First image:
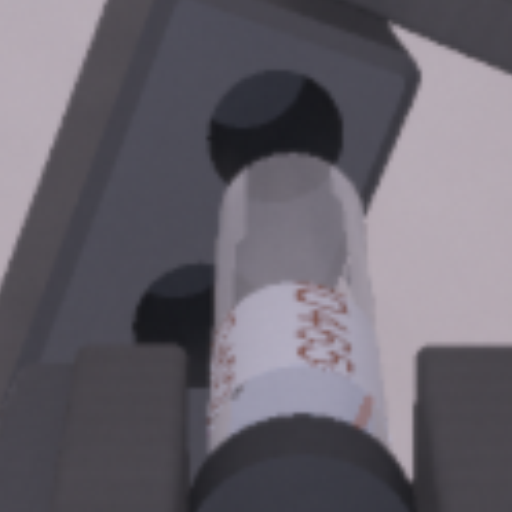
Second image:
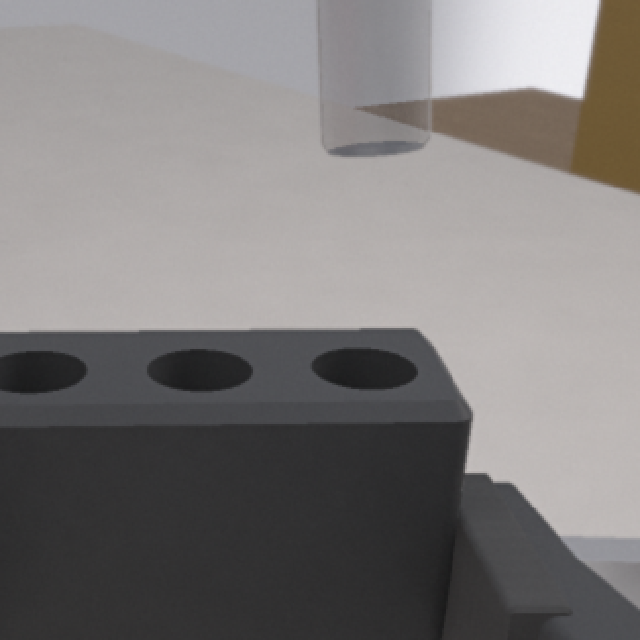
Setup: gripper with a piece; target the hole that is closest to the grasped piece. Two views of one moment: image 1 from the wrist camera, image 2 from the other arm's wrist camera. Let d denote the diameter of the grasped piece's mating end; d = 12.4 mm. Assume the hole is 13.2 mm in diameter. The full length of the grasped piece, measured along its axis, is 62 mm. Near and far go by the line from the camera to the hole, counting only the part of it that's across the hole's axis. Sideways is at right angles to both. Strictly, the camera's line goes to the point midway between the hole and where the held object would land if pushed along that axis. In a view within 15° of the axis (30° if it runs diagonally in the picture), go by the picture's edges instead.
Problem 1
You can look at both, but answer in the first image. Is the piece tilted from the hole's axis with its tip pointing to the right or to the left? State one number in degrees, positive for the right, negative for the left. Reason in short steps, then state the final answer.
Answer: Tip at (290, 218)
50 mm back along its center line: (299, 476)
If it were straight, that would be at (387, 444)
The difference has a component of 93.2 px to the left
At about 15.04 px/mm, that's 93.2 / 15.04 = 6.2 mm
Its back end leans asin(6.2 / 50) = 7° that way, so its tip points to the right
=> 7
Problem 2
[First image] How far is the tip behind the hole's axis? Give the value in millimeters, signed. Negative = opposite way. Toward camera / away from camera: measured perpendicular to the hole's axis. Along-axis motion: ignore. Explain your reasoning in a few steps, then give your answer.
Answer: The first image: tip at (290, 218), hole at (275, 137)
The second image: tip at (375, 149), hole at (364, 368)
Let g be the gap along the axis, d the offset away from the first image's camera, and s the offset to the right in the first image
s ≈ -1.7 mm
In the first image it looks 6.8 mm out along the axis: 0.29 g + 0.96 d + 0.01 s = 6.8
In the second image it looks 24.9 mm out along the axis: 0.92 g - 0.32 d - 0.21 s = 24.9
Solving: g = 26.4 mm, d = -0.9 mm
=> -0.9
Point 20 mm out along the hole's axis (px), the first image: (303, 198)
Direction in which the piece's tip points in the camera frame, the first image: [0.02, -0.41, 0.91]
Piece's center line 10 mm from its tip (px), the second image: (374, 55)
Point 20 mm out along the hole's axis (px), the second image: (378, 207)
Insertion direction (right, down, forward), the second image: [0.00, 0.87, 0.49]
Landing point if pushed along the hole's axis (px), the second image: (357, 362)
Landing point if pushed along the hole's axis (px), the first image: (255, 136)
